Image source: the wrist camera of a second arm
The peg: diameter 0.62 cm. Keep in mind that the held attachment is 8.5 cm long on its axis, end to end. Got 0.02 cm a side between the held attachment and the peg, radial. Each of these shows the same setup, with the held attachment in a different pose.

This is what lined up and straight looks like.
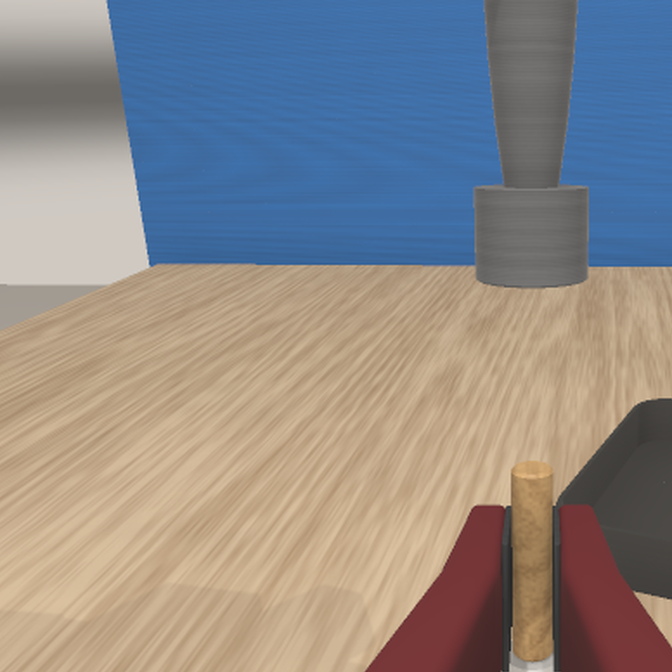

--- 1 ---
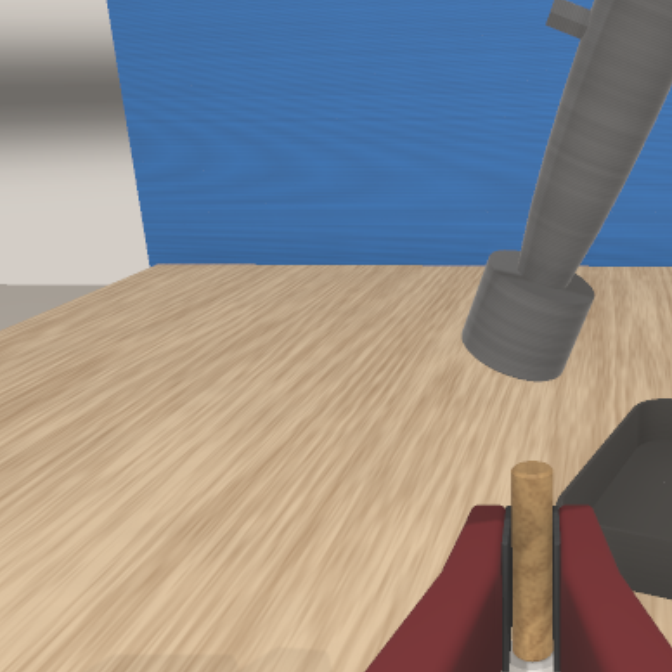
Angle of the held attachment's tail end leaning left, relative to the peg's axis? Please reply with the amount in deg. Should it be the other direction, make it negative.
-20
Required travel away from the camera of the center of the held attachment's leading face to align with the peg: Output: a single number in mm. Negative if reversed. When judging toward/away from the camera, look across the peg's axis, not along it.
-2.0
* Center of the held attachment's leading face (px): (512, 352)
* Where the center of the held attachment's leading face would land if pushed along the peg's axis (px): (513, 462)

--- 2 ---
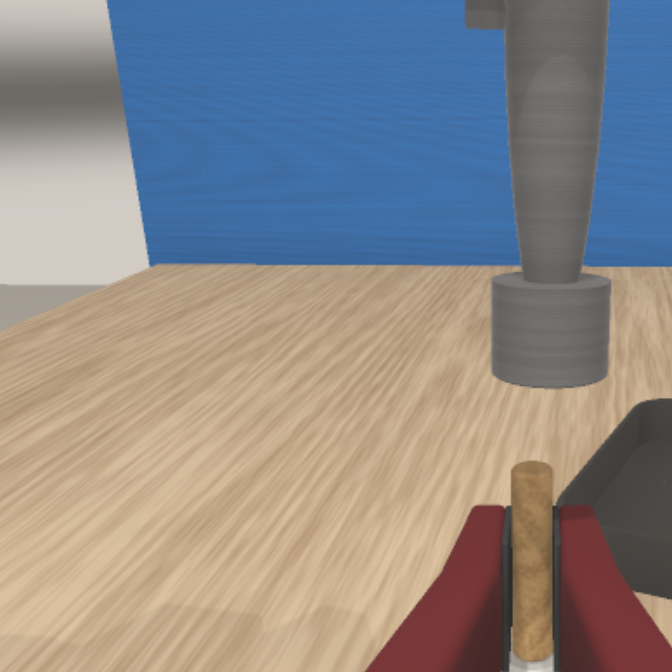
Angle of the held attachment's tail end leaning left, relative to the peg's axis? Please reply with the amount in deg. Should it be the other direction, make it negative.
-1
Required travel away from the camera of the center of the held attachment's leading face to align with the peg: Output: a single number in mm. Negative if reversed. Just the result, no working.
+7.5
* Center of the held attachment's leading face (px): (549, 372)
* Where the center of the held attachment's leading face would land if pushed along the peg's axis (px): (549, 488)

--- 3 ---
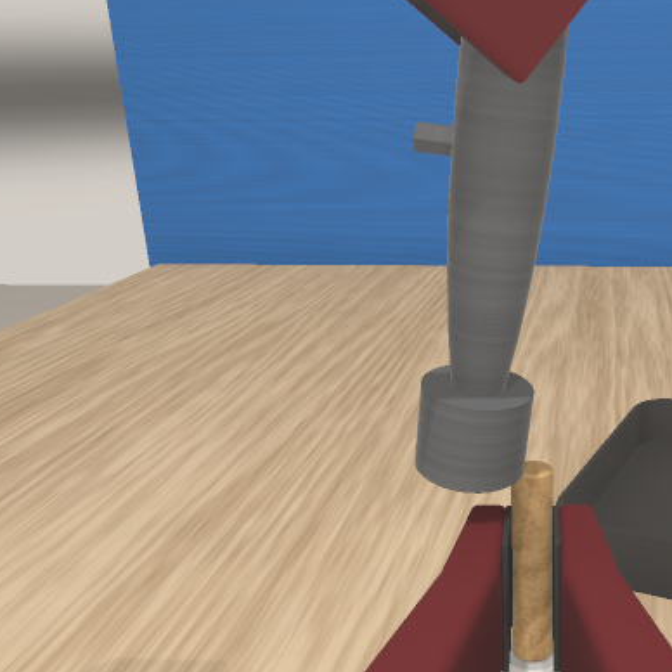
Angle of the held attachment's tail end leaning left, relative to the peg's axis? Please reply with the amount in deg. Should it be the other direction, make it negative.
-7
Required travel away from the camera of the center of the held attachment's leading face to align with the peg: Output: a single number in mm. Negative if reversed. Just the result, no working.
+2.5
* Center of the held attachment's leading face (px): (469, 465)
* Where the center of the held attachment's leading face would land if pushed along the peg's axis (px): (469, 475)

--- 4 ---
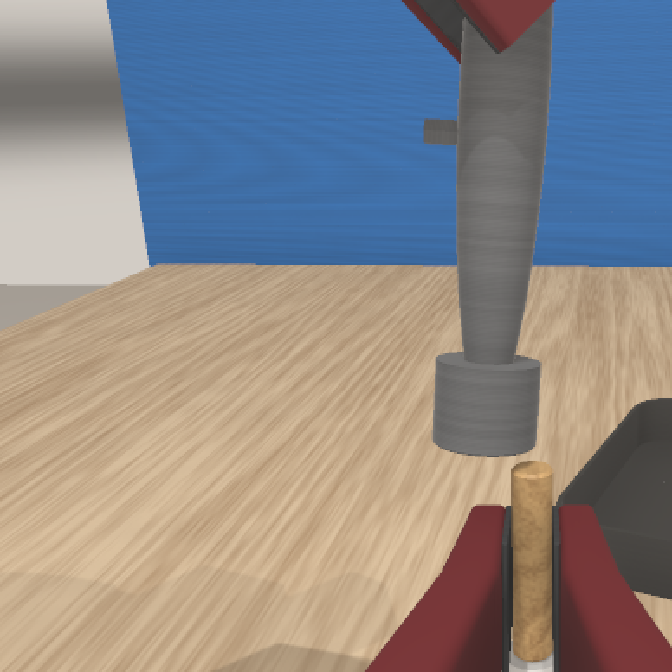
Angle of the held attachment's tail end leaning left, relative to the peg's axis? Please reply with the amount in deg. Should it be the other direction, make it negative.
-4
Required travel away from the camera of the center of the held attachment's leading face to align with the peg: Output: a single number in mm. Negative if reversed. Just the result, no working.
-3.8
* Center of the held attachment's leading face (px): (484, 442)
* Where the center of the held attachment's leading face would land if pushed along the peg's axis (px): (484, 458)
